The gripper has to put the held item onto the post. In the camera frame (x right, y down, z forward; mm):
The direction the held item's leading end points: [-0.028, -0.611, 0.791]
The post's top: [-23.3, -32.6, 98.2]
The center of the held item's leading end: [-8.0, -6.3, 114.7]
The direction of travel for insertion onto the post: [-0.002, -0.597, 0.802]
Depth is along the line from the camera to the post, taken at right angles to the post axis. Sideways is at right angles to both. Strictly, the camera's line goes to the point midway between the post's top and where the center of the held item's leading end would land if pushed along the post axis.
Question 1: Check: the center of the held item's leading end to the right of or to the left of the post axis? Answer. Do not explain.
Right
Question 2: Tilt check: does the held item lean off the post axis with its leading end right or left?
Left
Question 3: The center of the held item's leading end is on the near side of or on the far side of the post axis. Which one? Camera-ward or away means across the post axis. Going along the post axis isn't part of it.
Far side
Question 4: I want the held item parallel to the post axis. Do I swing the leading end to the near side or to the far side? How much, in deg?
0 degrees
